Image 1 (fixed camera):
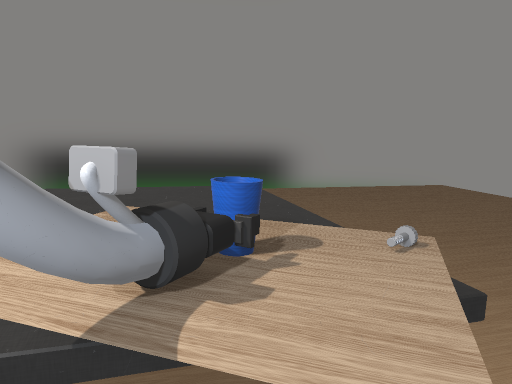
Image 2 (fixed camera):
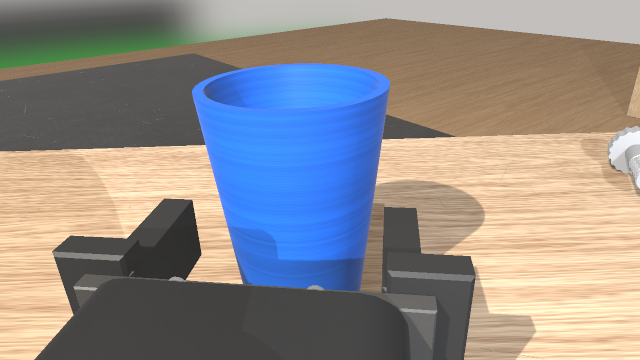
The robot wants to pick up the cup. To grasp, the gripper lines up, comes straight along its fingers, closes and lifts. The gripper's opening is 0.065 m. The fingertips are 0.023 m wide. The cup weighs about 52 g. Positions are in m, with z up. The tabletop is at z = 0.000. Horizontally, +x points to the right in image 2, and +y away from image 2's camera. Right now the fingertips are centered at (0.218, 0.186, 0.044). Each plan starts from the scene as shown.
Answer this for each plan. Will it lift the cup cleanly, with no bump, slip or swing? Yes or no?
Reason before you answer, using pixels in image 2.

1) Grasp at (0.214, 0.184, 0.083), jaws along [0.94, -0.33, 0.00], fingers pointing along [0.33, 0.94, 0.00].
Open fingertips: (177, 115) and (371, 132)
Their height above the table: 0.083 m
Way in: clear.
The fingers overlap it by 0.013 m from their tips.
They meet a corner or a slope.
That's too steep for friction to hold.
Answer: No

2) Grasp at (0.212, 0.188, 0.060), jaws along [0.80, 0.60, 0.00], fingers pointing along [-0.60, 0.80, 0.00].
Open fingertips: (176, 216) and (344, 160)
Their height above the table: 0.060 m
Way in: a finger hits the cup at (379, 145).
Answer: No

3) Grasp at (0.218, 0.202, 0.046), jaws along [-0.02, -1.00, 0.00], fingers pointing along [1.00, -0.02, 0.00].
Open fingertips: (283, 252) and (297, 167)
Their height above the table: 0.046 m
Way in: clear.
The fingers overlap it by 0.026 m from their tips.
Width at the pads: 0.056 m
Once gripped, the pads press on it about 15° from head-on.
Weight: about 52 g
Center of mass: (298, 207)
The pads can hold that.
Answer: Yes
